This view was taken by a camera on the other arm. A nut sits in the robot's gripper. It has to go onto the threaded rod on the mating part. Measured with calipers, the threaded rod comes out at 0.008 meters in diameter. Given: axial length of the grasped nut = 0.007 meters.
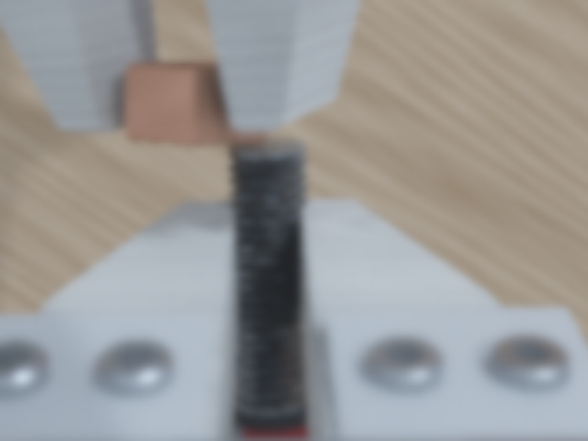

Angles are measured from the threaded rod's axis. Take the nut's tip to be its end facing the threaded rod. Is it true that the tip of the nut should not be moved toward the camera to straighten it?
Yes

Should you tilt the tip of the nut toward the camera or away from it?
away

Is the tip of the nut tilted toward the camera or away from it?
toward

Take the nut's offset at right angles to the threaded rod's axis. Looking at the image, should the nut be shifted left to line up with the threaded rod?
No
